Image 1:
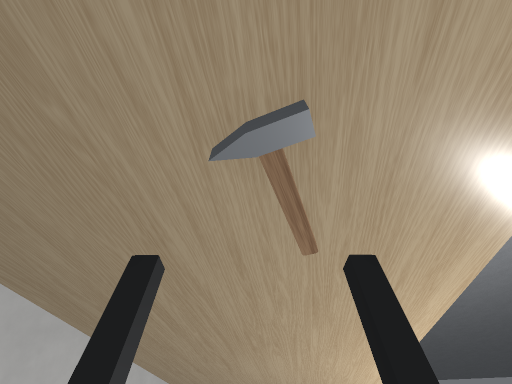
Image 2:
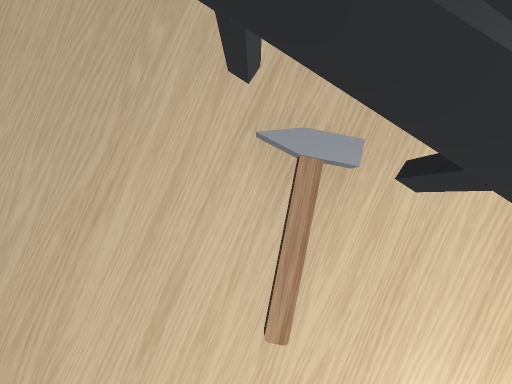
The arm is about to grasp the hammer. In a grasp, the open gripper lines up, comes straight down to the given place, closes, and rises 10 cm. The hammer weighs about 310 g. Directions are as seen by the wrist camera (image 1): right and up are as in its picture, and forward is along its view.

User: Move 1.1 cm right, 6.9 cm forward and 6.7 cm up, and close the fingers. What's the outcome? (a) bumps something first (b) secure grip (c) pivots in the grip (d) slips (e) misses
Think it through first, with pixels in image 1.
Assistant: Open fingertips: [213, 146] and [323, 147]
Their height above the table: 2.6 cm
Way in: clear.
Between the pads: nothing. They close 0.3 cm short of it.
Answer: e

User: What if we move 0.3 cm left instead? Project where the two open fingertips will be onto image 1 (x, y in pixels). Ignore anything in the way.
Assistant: [157, 260] and [339, 260]

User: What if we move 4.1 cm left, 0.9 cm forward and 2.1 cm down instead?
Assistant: [89, 295] and [258, 295]

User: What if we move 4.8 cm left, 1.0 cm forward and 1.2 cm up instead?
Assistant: [78, 231] and [244, 230]

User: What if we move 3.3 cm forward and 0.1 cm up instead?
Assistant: [184, 242] and [323, 242]
